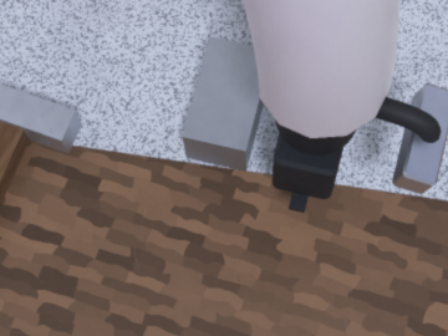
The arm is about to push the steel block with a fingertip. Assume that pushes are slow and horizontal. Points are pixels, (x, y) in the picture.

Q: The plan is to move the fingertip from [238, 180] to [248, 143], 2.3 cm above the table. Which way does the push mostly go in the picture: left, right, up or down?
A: up

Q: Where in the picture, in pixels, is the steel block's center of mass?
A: [228, 105]

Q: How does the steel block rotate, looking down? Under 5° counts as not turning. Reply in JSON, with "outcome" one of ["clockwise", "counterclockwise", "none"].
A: {"outcome": "counterclockwise"}
